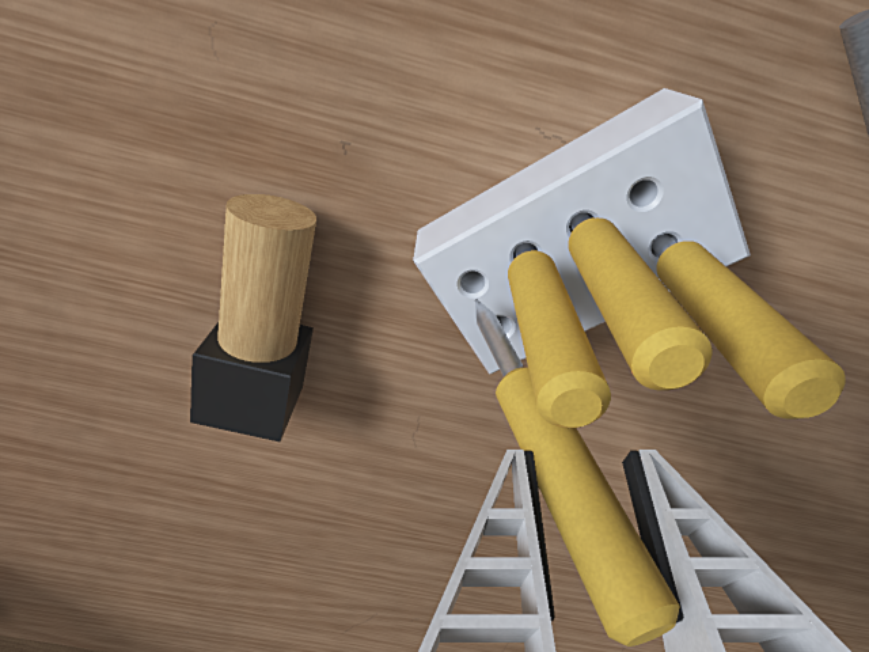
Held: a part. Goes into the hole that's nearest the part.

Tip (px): (476, 300)
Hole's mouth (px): (473, 284)
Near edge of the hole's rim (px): (471, 272)
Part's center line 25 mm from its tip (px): (510, 365)
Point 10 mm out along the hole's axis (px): (474, 300)
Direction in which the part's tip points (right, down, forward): [-0.27, -0.66, 0.70]
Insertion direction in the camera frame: [0.03, -0.51, 0.86]
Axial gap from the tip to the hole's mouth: 6.1 mm
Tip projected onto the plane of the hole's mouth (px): (475, 290)

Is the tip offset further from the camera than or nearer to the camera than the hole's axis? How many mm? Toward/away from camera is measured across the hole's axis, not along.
Further, 2.0 mm

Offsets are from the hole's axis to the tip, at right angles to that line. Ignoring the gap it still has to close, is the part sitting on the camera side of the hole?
No

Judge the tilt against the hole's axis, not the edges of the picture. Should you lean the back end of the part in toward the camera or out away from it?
toward

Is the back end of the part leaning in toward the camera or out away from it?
away

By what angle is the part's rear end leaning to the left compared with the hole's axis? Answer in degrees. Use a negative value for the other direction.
-15
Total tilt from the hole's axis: 21°
